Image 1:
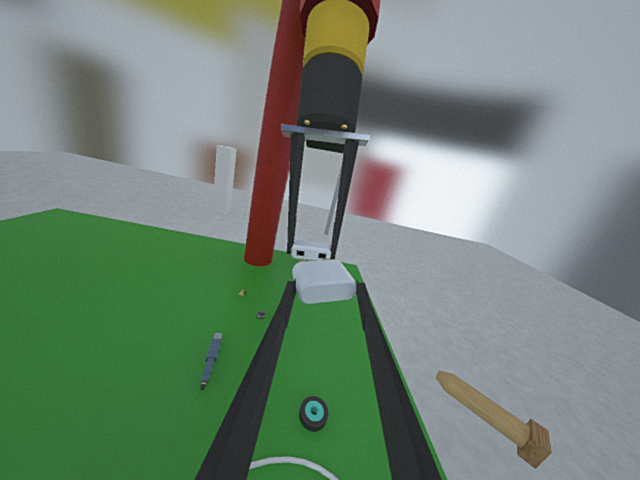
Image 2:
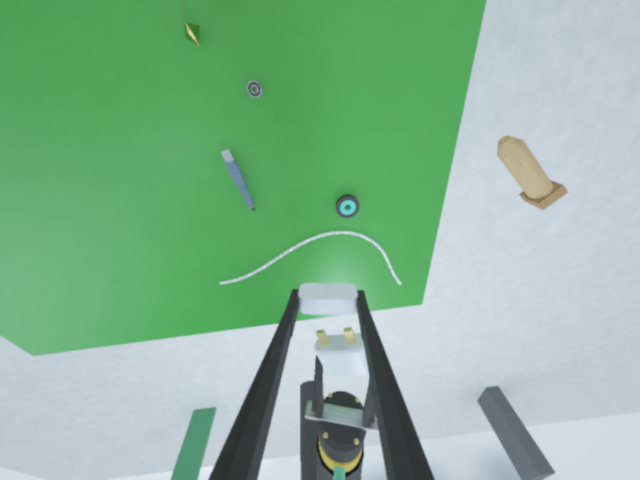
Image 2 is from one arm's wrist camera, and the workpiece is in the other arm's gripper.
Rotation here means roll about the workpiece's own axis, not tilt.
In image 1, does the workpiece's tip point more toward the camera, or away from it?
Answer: Away

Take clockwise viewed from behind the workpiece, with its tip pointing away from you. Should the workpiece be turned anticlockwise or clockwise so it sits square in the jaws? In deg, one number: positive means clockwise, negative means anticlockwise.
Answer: -3
